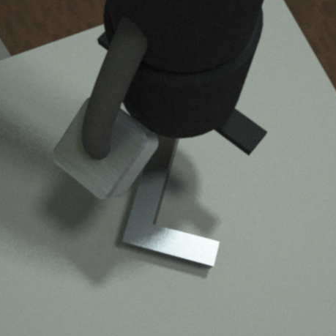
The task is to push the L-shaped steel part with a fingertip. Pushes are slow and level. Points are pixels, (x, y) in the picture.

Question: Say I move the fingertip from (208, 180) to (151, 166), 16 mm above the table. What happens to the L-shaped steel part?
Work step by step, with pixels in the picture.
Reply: In the picture, it goes mostly left.
The center of mass is at (162, 204).
The push's line passes above the center of mass.
Pushing left, above the center of mass, turns it counterclockwise.
Answer: It slides, and turns counterclockwise by about 20° (seen from above).
